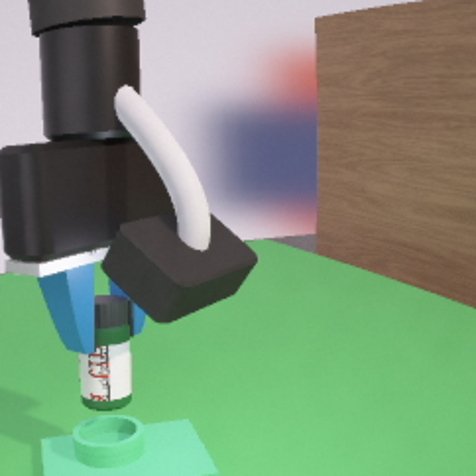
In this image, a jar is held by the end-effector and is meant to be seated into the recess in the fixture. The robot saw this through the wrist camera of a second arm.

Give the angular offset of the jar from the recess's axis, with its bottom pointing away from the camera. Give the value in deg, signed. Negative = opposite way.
-5
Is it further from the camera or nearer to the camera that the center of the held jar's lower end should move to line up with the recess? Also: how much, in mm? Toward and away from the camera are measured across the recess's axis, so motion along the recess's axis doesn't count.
Can't tell exactly from this view: somewhere between 4 mm nearer and 6 mm further. I'd look again from closer, or from another side.
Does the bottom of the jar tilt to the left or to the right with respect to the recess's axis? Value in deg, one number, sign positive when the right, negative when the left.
-3
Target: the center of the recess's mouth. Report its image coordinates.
[107, 429]
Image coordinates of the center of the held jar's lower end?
[106, 403]
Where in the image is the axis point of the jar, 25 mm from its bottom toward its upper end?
[104, 357]
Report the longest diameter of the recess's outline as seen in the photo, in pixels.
59 px
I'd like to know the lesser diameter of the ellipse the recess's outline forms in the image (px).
26 px
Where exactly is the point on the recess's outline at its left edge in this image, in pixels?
[78, 432]
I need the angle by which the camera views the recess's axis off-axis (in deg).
64 degrees
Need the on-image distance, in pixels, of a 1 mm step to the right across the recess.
1.9
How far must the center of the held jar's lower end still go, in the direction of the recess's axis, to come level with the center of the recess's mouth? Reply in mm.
15 mm
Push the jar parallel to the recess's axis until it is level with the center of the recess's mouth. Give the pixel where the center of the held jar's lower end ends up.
[108, 429]
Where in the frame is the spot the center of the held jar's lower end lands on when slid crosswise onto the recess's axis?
[105, 404]
